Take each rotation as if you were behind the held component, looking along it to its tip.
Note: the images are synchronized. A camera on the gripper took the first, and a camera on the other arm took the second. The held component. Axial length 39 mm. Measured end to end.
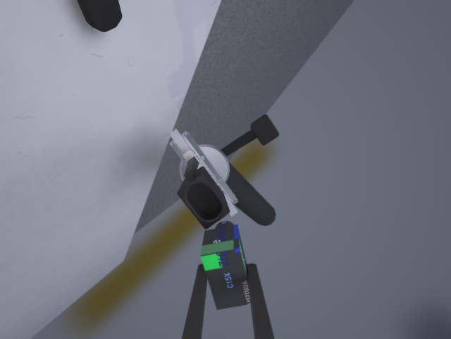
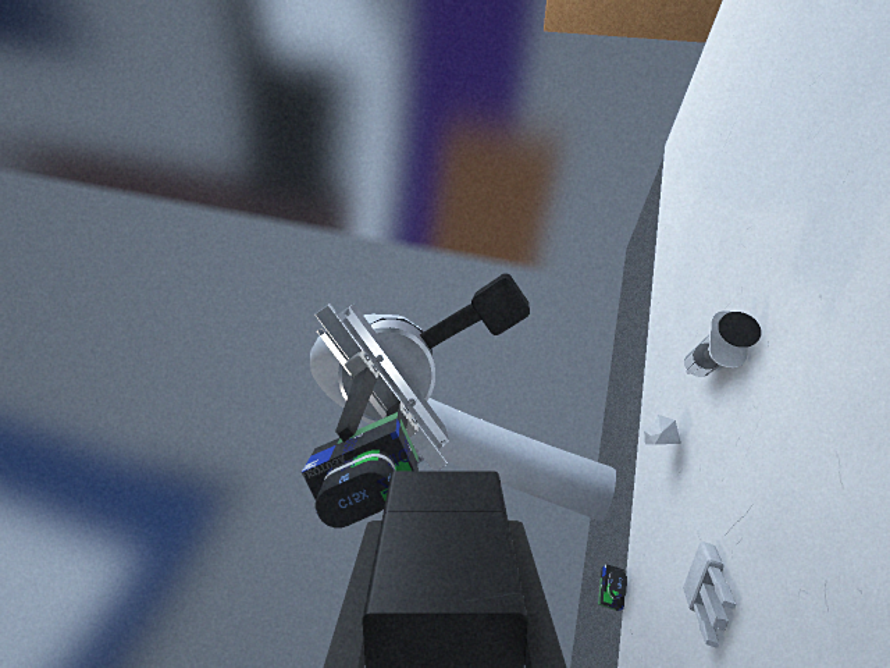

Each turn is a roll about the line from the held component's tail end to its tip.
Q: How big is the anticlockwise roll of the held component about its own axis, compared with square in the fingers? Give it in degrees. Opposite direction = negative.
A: 12
